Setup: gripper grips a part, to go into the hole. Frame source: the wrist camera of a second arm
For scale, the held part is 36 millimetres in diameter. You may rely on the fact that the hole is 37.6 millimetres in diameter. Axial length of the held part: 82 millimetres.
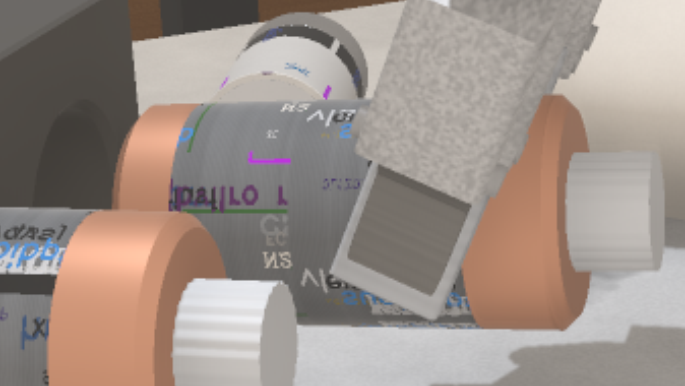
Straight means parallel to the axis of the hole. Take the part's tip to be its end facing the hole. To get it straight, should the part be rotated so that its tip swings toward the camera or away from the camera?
Toward the camera
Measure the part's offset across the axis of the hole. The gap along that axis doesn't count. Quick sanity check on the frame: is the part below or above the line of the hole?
Above
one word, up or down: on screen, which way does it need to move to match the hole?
down
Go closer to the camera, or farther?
Closer.
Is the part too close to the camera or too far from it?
Too far
